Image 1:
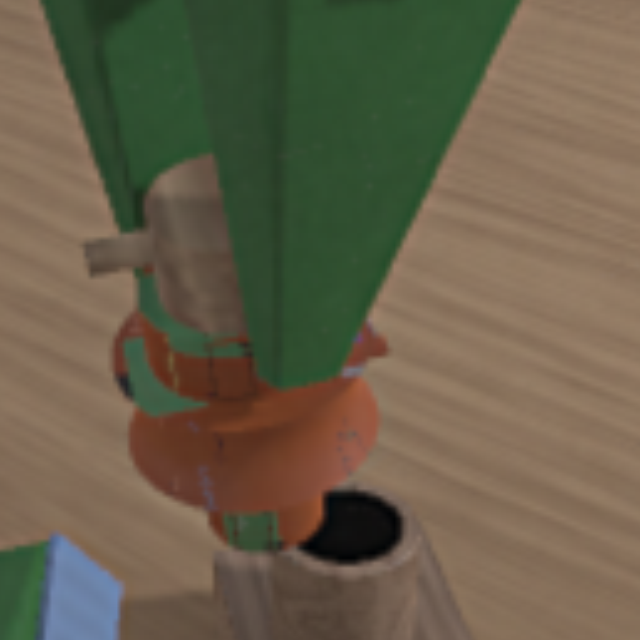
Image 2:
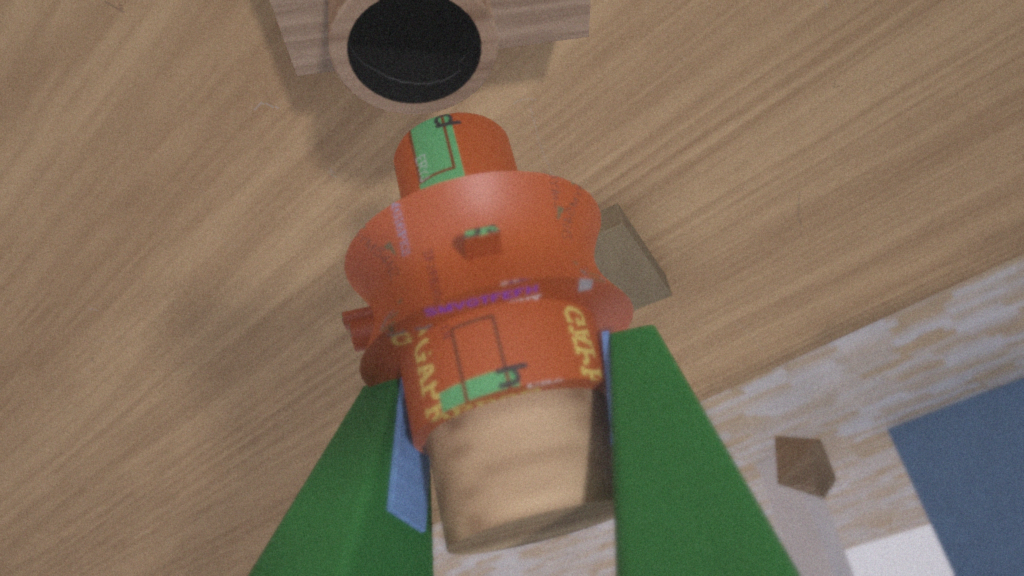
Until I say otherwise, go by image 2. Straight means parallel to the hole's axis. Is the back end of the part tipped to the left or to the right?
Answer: right
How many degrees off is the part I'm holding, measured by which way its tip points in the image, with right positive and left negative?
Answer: -5°
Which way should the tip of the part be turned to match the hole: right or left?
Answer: Right
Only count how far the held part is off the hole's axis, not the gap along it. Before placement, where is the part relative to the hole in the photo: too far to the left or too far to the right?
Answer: It's too far to the right.
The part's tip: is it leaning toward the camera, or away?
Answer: toward
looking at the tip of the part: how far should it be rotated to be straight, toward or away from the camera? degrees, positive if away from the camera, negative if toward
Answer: +6°
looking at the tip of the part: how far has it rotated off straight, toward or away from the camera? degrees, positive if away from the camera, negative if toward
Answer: -6°
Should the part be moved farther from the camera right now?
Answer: No
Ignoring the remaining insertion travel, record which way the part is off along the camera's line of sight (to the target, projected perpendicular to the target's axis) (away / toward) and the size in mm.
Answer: Away, 15.0 mm
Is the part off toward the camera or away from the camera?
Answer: away from the camera
